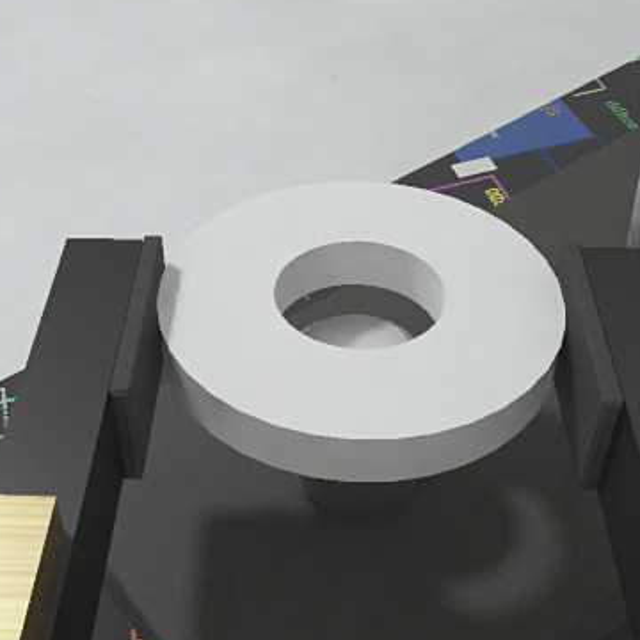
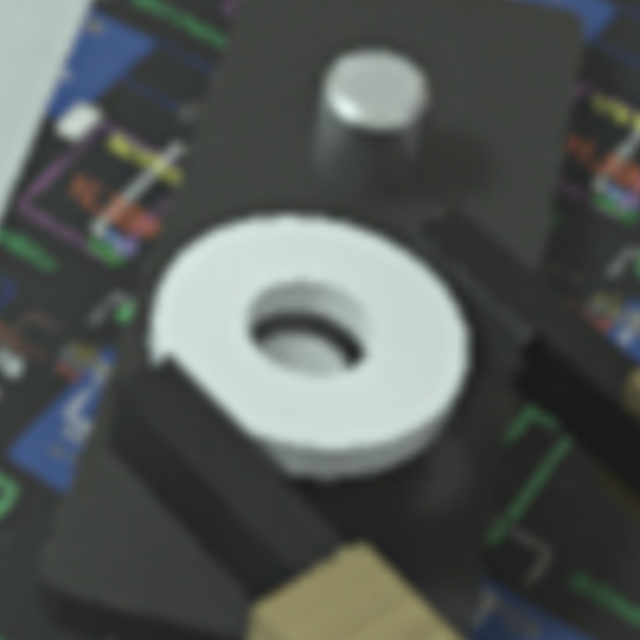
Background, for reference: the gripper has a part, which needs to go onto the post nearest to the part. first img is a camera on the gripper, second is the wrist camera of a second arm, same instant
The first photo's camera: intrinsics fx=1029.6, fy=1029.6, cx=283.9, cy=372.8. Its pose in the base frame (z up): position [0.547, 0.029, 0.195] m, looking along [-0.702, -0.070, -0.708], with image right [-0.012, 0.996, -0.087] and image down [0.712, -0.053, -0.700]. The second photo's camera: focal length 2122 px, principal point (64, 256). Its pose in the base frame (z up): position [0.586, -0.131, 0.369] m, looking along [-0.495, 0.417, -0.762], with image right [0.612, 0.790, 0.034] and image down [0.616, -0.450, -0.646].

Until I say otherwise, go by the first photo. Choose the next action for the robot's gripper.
Swing the part's top 5° to the left and 2° nearer to the camera, pivoting on its lower end. Move the part 0.9 mm to the left. Then guide it straight on.
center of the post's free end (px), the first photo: (351, 354)
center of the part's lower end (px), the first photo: (357, 335)
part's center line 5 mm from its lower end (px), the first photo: (359, 304)
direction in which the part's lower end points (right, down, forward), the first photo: [0.01, 0.73, 0.68]
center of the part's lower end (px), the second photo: (303, 357)
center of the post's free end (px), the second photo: (297, 372)
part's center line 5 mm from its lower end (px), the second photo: (308, 335)
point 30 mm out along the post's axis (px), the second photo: (321, 248)
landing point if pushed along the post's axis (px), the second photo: (301, 369)
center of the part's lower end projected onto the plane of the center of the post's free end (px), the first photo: (358, 354)
